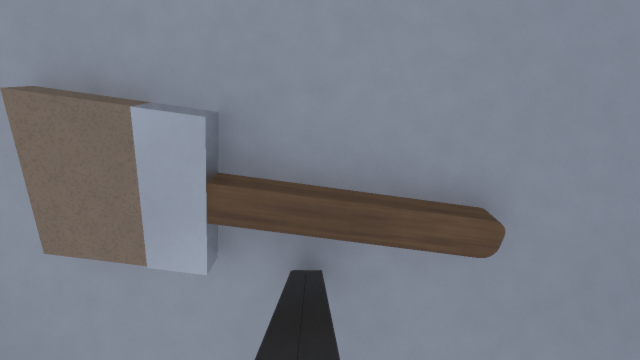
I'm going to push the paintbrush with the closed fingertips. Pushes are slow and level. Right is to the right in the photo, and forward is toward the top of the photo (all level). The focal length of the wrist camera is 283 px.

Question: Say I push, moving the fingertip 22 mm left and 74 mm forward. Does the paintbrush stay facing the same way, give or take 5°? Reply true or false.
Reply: false
